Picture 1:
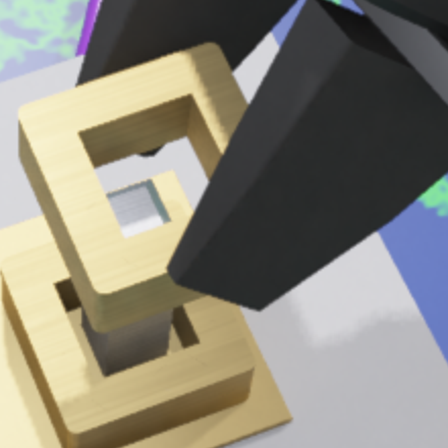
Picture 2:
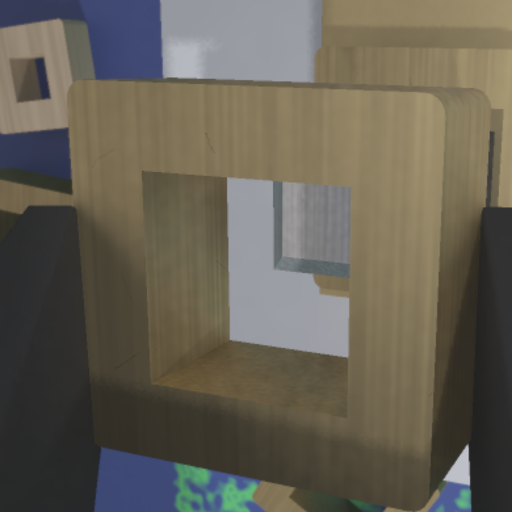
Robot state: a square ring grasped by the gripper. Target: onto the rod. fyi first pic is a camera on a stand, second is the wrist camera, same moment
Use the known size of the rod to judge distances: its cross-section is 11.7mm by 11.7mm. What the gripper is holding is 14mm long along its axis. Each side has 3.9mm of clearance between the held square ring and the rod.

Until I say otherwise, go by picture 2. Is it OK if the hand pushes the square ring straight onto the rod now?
Not yet. Shift the square ring 0.3 cm toward the top of the picture. Then push it straight on.
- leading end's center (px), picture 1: (155, 206)
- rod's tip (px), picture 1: (132, 214)
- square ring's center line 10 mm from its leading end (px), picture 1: (157, 177)
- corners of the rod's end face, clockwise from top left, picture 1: (101, 201), (145, 186), (164, 226), (119, 242)
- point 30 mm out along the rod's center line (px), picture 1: (139, 121)
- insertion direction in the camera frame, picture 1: [0.03, 0.58, 0.81]
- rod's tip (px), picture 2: (317, 222)
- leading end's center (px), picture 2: (314, 259)
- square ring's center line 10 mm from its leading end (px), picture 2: (267, 281)
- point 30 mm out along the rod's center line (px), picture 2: (136, 291)
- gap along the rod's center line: 0.0 cm
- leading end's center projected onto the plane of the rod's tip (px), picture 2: (314, 259)
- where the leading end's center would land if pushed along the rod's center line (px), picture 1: (155, 207)
